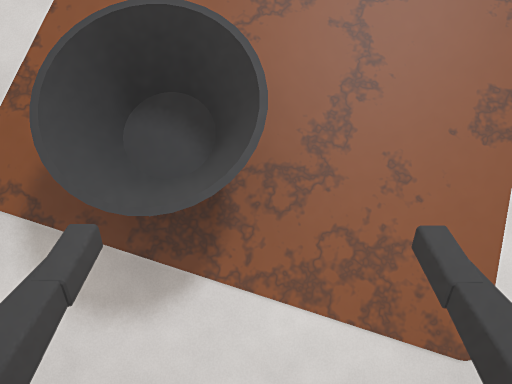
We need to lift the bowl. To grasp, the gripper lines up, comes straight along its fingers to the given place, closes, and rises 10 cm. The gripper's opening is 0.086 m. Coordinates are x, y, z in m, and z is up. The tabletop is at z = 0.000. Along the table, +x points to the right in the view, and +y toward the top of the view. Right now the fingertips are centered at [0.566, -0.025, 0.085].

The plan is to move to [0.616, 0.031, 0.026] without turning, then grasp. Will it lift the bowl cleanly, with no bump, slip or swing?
No.

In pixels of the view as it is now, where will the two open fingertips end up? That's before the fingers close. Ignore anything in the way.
[273, 127] and [463, 128]
